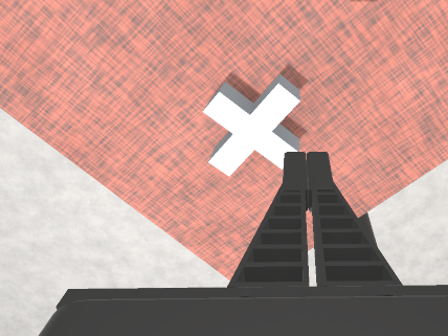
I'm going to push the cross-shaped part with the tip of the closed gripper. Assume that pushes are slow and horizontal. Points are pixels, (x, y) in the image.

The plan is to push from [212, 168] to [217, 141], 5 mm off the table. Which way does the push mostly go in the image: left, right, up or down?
up

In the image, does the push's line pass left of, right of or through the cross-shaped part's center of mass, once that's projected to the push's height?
Left of it

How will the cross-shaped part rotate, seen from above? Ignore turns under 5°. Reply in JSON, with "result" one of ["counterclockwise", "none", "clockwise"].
{"result": "clockwise"}
